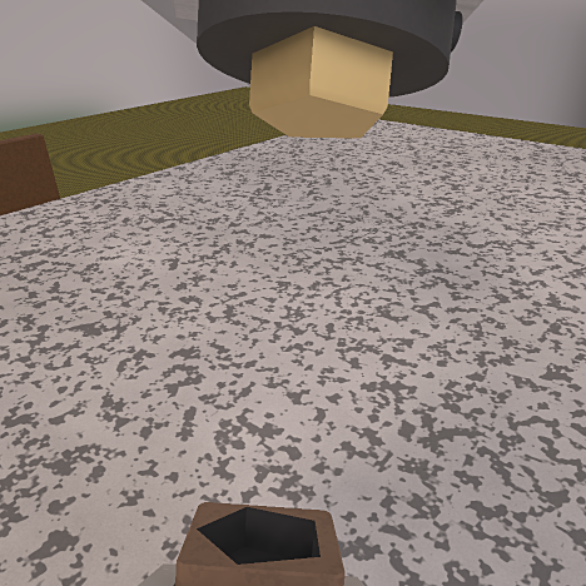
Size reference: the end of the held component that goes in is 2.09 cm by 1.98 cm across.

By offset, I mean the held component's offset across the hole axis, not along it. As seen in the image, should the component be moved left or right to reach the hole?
Left

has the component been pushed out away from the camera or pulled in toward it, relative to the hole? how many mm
pushed out away from the camera, 1.4 mm
